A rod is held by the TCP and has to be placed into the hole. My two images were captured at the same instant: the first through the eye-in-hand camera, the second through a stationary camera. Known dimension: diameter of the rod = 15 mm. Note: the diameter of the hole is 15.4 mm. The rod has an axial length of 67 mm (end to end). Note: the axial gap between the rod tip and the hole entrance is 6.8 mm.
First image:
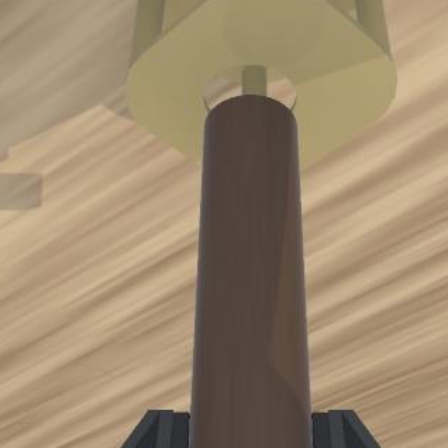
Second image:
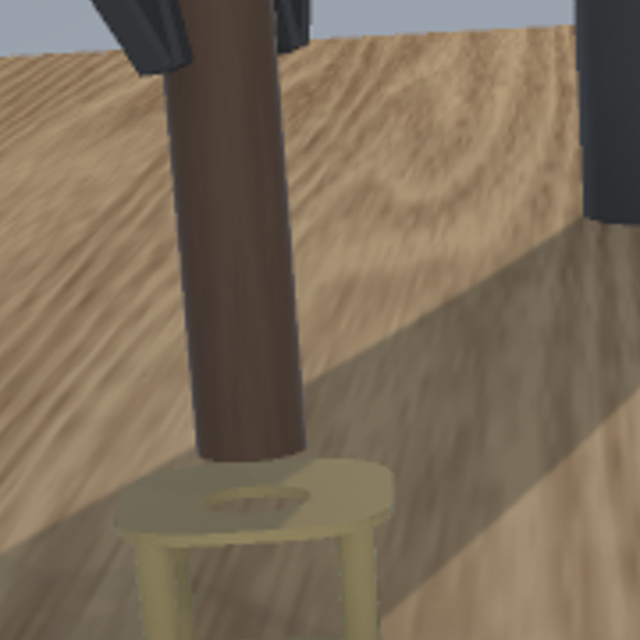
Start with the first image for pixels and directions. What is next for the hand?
It's lined up and straight, so guide it straight in.
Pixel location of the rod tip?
(250, 128)
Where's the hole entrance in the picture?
(250, 99)
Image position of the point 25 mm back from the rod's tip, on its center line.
(250, 253)
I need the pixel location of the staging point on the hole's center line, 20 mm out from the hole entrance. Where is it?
(250, 191)
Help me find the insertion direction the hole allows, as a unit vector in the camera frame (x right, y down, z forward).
[0.00, -0.70, 0.71]
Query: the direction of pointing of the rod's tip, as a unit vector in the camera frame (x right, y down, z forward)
[0.00, -0.70, 0.71]
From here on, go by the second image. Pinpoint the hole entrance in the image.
(255, 499)
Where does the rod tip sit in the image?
(251, 449)
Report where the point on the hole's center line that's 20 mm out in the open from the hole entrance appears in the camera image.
(243, 352)
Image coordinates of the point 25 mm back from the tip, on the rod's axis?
(236, 262)
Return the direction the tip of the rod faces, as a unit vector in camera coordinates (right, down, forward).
[0.06, 0.92, 0.39]
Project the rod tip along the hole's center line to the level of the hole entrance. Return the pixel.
(256, 499)
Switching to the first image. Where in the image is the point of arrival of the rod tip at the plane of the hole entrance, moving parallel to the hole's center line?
(250, 99)
